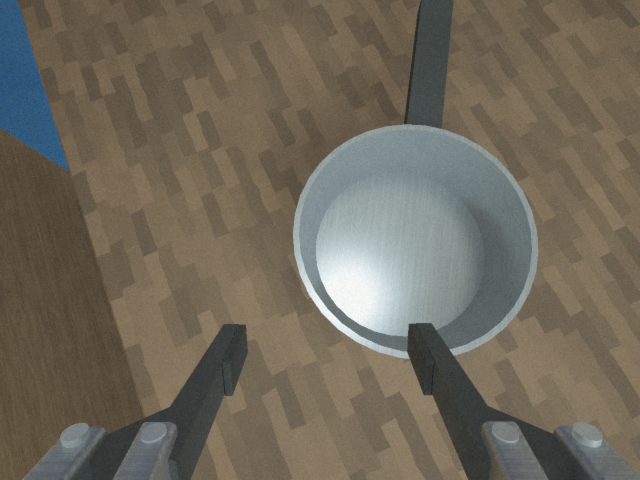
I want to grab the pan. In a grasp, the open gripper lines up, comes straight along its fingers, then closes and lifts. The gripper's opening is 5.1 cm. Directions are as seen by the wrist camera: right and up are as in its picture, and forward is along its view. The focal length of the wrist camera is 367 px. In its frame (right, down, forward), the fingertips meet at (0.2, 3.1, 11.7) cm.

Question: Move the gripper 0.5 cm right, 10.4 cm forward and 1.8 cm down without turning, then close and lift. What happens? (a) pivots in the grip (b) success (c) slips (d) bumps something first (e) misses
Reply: d

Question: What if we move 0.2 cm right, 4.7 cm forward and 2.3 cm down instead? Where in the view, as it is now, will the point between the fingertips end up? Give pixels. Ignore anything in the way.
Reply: (330, 360)

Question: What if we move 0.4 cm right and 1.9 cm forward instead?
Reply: (337, 324)
